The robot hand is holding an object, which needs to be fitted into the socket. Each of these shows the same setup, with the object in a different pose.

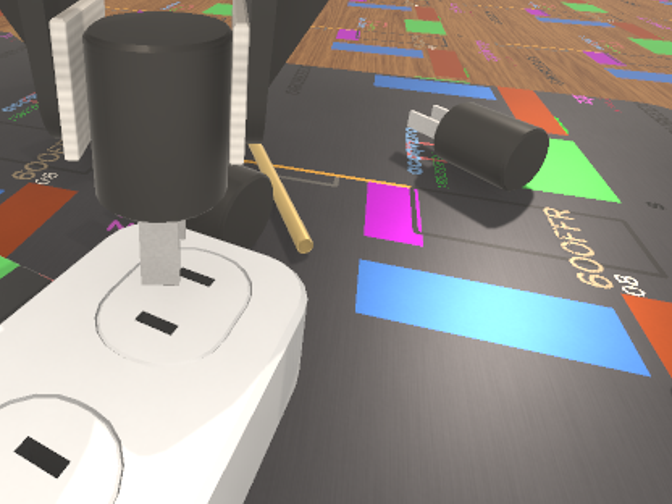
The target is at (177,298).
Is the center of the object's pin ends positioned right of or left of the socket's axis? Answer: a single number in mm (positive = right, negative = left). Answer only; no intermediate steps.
-1.9
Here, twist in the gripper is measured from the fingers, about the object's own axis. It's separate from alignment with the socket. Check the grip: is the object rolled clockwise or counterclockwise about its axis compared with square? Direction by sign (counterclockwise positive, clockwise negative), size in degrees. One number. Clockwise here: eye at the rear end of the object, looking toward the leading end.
0
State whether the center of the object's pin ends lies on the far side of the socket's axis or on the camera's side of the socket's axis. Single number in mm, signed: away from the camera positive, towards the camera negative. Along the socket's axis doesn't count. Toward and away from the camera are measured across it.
5.3
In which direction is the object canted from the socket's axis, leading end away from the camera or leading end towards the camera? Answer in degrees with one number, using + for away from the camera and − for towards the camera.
0
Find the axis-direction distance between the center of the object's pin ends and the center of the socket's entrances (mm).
4.2 mm

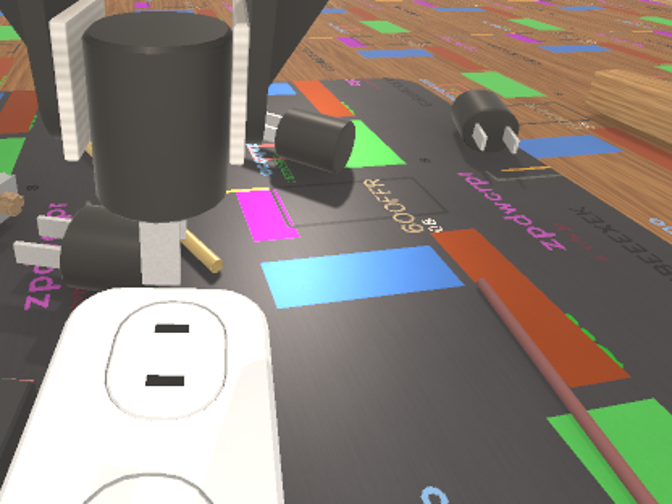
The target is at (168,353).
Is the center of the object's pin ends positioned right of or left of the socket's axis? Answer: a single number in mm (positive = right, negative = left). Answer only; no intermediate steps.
0.0
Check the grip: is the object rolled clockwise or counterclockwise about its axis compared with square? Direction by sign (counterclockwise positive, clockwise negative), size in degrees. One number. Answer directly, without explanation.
0
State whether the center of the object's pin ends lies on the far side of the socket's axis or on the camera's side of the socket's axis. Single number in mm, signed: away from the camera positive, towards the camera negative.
0.0
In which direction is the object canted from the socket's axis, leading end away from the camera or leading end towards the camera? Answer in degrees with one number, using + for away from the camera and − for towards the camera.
0
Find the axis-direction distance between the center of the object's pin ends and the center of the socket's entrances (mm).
23.0 mm

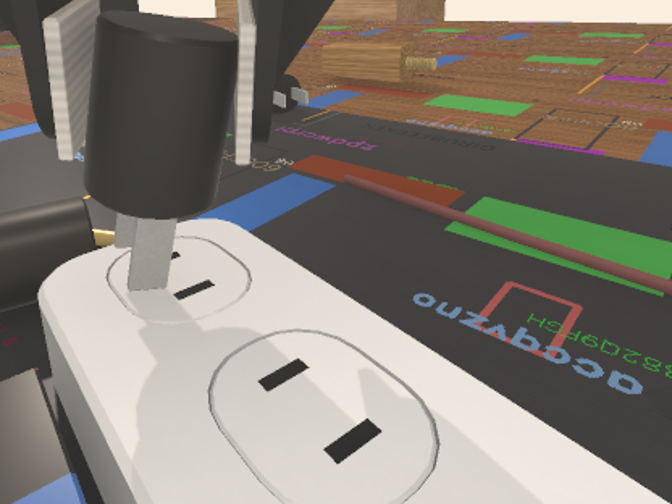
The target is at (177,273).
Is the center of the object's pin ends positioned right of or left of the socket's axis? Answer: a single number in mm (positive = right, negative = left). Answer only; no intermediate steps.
-6.7
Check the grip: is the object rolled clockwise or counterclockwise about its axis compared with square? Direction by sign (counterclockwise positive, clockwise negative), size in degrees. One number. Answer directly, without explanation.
21
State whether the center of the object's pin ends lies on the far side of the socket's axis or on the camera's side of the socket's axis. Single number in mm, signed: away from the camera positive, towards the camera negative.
-2.5
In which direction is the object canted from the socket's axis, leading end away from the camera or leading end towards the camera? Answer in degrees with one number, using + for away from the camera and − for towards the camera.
4
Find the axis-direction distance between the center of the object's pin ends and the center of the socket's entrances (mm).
4.3 mm

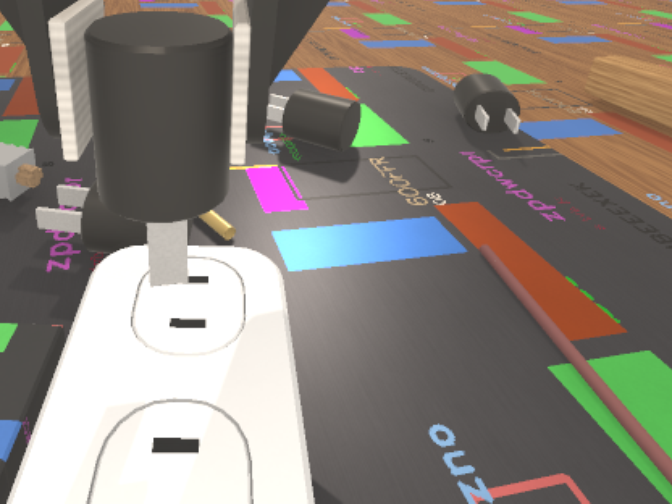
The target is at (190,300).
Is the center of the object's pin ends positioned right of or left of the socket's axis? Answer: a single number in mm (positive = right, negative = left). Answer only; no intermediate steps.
-4.5
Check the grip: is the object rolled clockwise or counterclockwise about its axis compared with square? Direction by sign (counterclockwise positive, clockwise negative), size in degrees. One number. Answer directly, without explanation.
10
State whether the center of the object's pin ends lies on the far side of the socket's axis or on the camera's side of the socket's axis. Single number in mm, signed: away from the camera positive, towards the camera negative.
-8.4
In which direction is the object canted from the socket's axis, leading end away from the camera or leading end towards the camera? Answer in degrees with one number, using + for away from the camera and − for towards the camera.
0
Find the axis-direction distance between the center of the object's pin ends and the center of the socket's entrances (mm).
17.6 mm

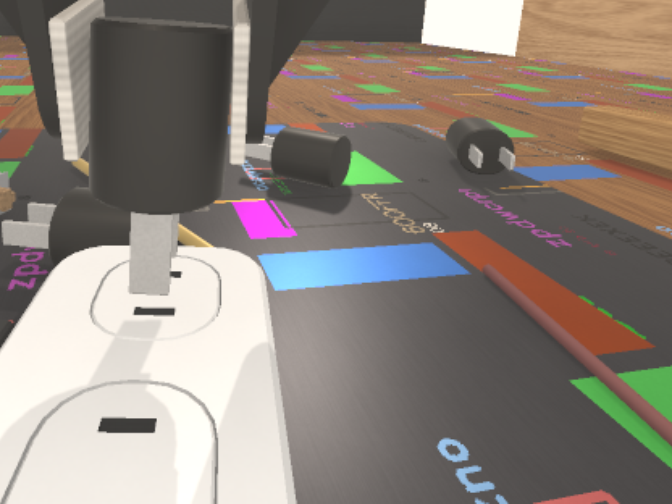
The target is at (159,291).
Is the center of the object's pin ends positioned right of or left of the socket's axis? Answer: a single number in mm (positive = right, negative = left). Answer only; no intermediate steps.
-0.8
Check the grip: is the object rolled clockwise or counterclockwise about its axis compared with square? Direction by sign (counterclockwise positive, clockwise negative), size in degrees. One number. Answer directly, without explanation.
0
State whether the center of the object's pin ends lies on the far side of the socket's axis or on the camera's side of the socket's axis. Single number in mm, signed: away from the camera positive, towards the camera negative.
-6.4
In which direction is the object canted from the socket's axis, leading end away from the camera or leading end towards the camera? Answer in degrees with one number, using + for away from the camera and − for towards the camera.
0
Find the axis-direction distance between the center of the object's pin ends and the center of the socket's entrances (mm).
7.5 mm

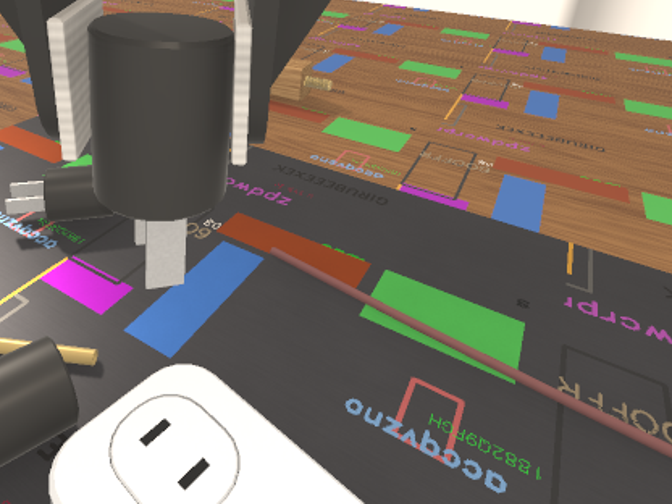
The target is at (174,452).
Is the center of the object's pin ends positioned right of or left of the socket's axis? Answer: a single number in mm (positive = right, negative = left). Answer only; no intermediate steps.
-1.8
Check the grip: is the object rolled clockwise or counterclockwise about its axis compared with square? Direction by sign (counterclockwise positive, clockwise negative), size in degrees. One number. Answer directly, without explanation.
17
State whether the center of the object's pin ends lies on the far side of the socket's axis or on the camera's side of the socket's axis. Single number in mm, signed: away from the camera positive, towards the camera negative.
2.1
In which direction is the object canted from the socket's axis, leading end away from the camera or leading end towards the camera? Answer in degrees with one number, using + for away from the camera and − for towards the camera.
-2
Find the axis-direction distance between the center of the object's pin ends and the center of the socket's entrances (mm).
48.9 mm

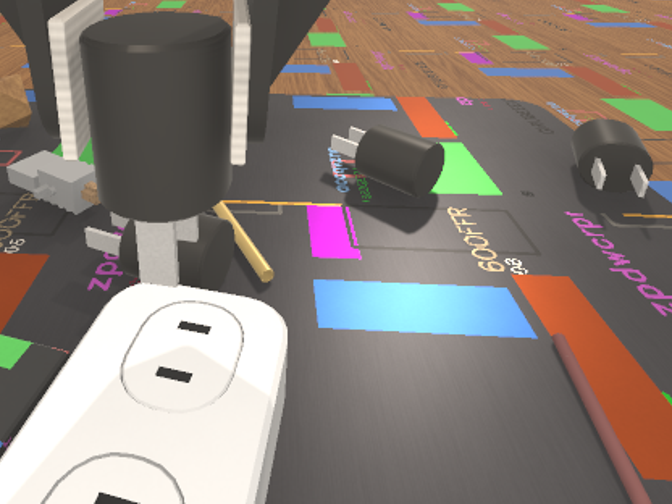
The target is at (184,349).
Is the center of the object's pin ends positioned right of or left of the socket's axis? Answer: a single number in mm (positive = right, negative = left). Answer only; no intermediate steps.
-1.5
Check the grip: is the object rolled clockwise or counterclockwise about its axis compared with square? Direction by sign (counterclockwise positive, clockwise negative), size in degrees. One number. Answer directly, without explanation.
-12
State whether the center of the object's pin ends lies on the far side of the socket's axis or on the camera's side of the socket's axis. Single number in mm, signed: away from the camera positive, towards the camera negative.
-4.6
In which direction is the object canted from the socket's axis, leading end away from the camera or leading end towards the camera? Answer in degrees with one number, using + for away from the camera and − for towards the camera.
0
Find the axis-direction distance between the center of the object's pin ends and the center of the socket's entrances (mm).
26.8 mm

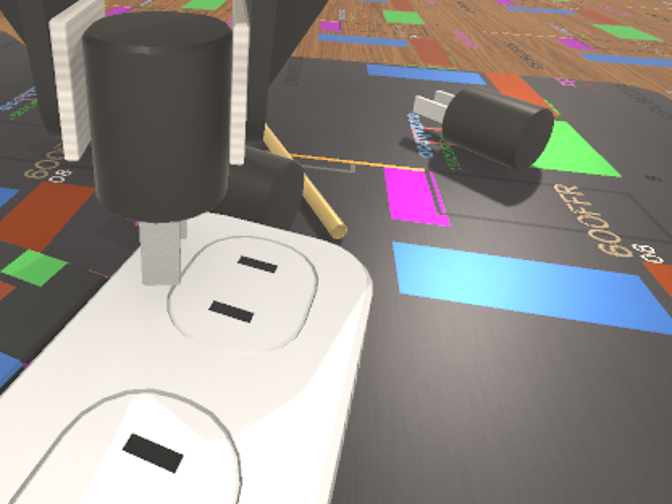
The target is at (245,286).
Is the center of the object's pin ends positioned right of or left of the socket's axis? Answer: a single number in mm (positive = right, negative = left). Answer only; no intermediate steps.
-13.9
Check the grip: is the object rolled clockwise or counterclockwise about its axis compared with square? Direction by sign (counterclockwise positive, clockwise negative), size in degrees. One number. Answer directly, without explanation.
0
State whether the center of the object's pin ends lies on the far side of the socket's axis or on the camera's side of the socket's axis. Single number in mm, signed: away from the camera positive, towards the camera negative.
6.2
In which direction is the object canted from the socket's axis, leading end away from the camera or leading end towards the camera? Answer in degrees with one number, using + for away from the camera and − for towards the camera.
0
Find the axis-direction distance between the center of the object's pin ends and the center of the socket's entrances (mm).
0.9 mm
